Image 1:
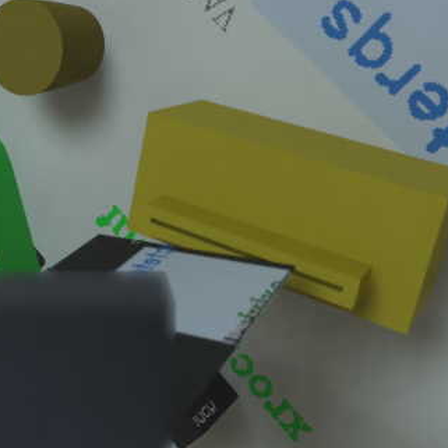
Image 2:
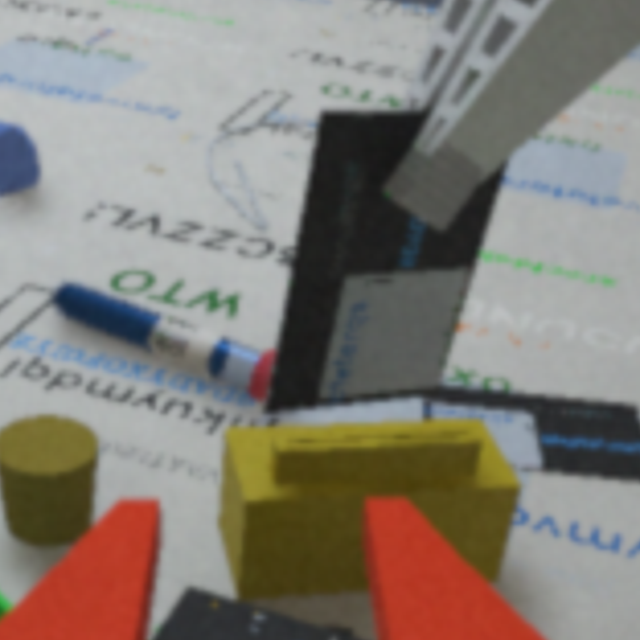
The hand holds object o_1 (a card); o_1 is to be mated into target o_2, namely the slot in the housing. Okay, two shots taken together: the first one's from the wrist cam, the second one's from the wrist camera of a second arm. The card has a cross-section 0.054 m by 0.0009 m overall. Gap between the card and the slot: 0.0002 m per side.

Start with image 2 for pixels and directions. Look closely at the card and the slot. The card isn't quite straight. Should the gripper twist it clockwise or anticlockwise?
clockwise
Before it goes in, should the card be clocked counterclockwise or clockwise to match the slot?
clockwise
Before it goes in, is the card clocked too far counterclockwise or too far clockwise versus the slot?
counterclockwise
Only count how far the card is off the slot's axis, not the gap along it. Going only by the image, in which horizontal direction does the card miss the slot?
Leftward
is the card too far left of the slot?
yes
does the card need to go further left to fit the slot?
no
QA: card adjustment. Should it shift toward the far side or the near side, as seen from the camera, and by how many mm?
Far side, 2.6 mm
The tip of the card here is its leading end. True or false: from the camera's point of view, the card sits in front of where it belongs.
True
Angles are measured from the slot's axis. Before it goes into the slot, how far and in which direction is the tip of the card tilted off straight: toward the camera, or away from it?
4° away from the camera
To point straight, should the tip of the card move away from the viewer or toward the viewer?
toward
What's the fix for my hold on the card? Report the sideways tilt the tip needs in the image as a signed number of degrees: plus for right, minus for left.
5°
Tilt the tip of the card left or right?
Right
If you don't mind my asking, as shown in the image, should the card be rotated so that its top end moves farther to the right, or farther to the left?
Its top end should move 5° farther to the left.
